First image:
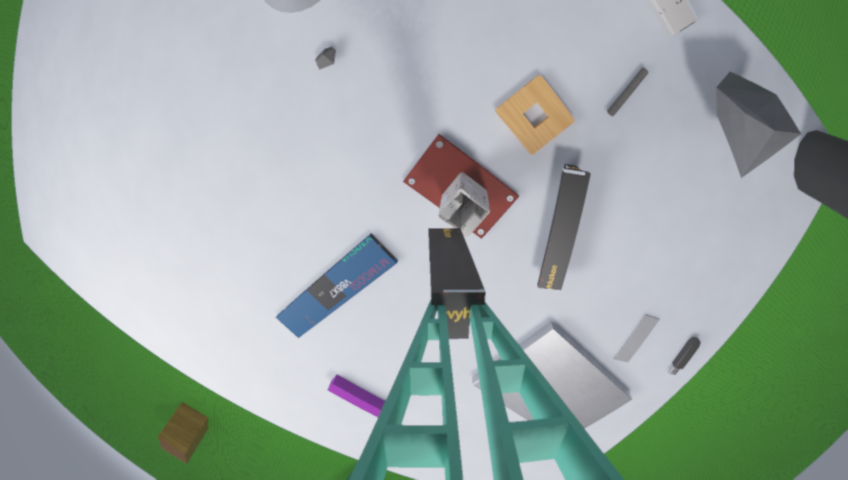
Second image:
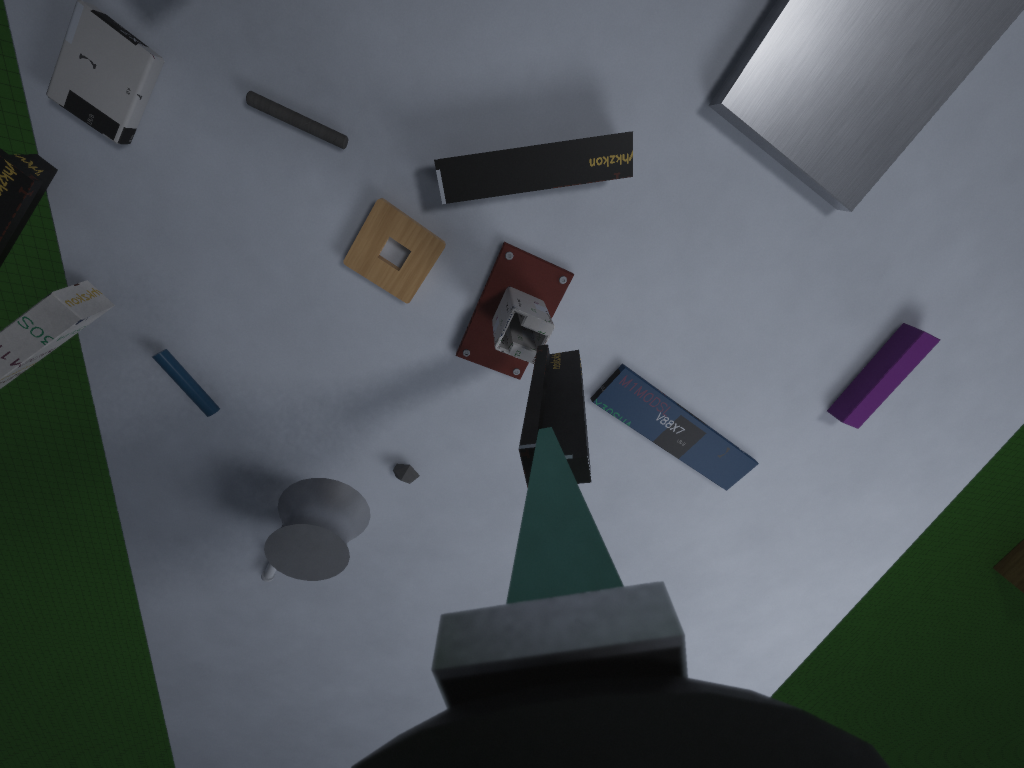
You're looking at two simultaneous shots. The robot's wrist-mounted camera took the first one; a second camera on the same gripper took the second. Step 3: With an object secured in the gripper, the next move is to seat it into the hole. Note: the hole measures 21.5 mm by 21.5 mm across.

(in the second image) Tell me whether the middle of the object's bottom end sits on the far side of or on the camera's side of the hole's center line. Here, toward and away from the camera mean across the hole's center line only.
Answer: far side

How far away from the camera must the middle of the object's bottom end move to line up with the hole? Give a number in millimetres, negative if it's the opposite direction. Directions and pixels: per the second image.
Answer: -13.8

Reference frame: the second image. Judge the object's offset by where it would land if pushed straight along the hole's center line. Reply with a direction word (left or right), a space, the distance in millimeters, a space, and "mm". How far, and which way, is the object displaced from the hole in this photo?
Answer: right 14.4 mm

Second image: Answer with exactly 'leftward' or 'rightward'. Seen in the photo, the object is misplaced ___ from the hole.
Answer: rightward

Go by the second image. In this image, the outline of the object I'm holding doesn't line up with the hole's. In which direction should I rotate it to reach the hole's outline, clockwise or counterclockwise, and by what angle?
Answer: Clockwise, 36°.

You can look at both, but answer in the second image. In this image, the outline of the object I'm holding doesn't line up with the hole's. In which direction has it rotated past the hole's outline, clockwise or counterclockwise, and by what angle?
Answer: Counterclockwise, 36°.

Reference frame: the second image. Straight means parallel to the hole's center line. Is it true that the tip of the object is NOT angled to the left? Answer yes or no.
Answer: yes

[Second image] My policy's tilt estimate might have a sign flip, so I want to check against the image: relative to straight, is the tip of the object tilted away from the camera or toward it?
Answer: The tip is tilted away from the camera.

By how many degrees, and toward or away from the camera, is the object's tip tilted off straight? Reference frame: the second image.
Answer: 8 degrees, away from the camera.
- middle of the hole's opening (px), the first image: (463, 213)
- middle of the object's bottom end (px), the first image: (444, 243)
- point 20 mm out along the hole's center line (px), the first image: (463, 225)
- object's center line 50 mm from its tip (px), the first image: (449, 270)
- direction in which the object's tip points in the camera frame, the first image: [0.00, -0.27, 0.96]
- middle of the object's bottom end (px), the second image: (560, 361)
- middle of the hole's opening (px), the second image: (524, 337)
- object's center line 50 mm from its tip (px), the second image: (559, 402)
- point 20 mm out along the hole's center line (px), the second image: (528, 352)
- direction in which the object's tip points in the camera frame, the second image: [0.11, -0.40, 0.91]
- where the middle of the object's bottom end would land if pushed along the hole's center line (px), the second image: (556, 350)
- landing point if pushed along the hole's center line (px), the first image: (445, 234)
